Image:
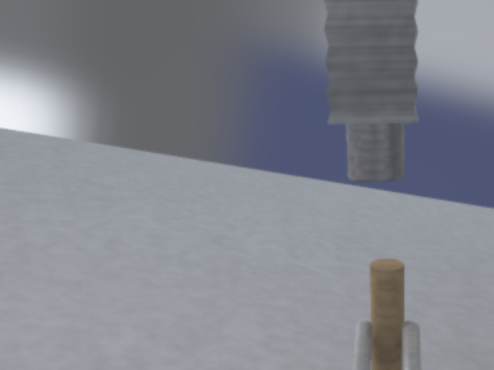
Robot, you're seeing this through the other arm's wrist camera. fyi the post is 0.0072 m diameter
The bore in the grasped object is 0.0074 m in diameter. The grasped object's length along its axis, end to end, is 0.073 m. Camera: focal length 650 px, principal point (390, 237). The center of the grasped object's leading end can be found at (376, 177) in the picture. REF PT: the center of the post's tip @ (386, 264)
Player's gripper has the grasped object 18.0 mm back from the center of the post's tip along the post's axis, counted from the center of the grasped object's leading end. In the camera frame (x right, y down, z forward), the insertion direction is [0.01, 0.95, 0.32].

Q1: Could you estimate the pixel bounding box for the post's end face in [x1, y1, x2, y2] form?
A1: [369, 258, 403, 270]

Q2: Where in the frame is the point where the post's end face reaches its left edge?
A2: (369, 264)

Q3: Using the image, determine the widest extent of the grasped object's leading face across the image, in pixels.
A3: 56

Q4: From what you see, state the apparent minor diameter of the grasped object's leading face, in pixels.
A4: 8

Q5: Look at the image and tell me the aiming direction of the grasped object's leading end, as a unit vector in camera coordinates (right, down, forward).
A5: [0.02, 0.97, 0.23]

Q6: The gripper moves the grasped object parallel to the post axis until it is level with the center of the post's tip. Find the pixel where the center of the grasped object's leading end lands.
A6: (377, 259)

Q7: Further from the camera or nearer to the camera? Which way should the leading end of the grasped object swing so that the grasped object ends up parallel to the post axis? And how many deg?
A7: 5° further

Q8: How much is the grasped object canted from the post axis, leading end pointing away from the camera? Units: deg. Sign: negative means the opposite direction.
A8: -5

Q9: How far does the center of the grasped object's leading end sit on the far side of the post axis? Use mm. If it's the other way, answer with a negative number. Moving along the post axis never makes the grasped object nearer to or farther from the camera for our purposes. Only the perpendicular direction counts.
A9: 3

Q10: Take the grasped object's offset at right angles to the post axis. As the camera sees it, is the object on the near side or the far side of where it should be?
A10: the far side
